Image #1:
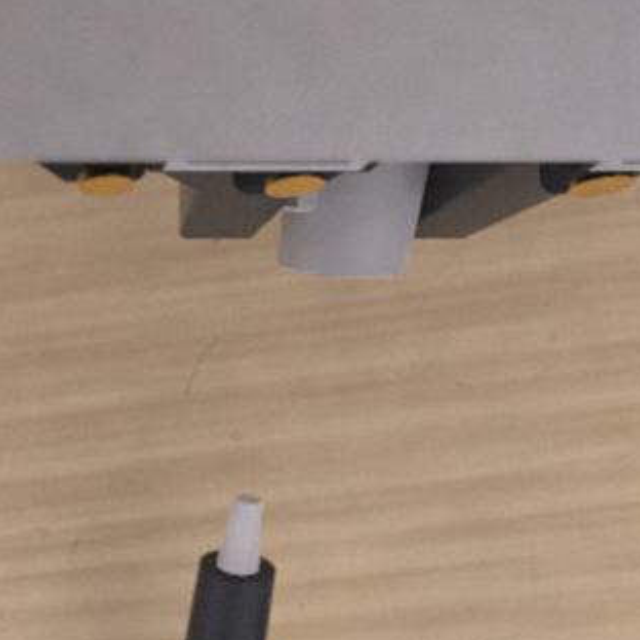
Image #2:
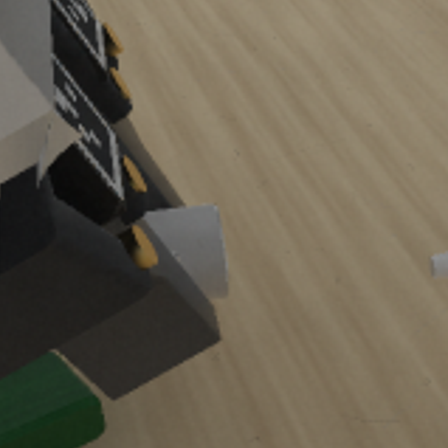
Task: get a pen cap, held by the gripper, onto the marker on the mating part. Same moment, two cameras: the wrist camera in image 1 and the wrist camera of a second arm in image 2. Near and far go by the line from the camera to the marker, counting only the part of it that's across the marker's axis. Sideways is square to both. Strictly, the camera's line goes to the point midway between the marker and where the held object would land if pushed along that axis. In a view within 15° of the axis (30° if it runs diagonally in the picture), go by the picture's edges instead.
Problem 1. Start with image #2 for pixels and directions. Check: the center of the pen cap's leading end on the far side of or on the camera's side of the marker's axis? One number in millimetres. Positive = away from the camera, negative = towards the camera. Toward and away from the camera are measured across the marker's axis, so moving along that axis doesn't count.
0.3

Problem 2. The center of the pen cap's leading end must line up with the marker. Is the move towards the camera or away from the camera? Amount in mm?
0.3 mm towards

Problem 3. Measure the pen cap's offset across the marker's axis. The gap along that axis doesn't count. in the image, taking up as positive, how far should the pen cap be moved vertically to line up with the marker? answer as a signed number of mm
-6.1 mm

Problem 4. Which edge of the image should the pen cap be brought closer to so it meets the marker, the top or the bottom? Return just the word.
bottom

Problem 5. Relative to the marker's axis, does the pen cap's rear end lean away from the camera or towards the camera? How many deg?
0.0 degrees

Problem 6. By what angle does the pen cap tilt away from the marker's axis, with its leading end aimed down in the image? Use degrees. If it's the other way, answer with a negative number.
0.0
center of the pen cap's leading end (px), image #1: (339, 267)
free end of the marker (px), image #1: (248, 499)
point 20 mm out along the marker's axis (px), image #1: (275, 331)
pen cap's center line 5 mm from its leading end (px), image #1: (348, 216)
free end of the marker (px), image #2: (432, 267)
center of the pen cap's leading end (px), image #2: (223, 250)
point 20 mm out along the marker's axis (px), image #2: (288, 287)
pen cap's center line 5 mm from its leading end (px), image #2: (184, 255)
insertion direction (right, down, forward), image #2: [0.96, -0.15, 0.22]
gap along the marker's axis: 27.8 mm
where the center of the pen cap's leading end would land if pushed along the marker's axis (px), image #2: (425, 223)
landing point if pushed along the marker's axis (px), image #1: (292, 515)

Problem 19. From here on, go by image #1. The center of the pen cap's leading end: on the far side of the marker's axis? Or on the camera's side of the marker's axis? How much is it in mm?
3.2 mm to the camera's side

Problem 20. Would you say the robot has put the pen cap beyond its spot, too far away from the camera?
No
